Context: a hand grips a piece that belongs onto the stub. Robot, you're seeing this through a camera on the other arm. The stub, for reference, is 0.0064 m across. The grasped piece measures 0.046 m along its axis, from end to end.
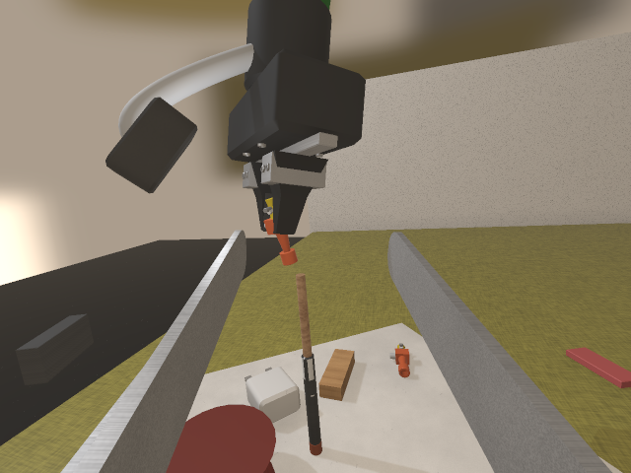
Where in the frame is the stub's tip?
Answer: (300, 274)
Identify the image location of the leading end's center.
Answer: (290, 262)
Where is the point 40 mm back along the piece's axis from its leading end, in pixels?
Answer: (273, 207)
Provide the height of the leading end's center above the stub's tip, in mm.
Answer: 7.3 mm
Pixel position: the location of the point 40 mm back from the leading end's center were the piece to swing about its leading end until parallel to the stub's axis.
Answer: (285, 205)
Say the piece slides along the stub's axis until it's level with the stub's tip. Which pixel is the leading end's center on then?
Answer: (291, 272)
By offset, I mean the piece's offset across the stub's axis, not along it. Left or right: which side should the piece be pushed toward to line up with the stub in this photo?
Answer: right
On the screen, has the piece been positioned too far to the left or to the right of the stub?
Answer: It has been positioned too far to the left.
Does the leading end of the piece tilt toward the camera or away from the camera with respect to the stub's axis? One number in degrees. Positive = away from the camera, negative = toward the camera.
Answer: 2
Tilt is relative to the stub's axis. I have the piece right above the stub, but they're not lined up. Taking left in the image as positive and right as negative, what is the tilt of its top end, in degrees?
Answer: 11°
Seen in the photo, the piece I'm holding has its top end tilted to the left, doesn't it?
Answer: Yes
